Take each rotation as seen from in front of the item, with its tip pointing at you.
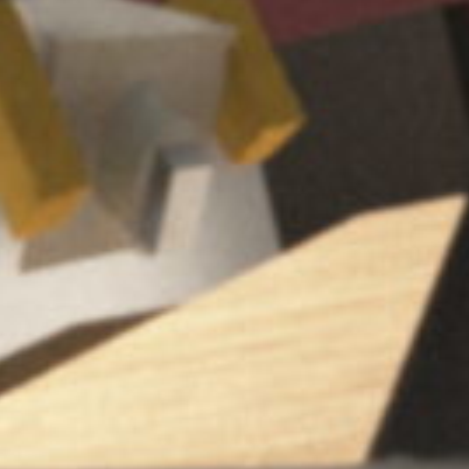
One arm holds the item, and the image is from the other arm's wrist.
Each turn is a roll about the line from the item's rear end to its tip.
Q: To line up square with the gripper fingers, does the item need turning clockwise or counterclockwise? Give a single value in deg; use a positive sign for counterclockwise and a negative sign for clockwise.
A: 7
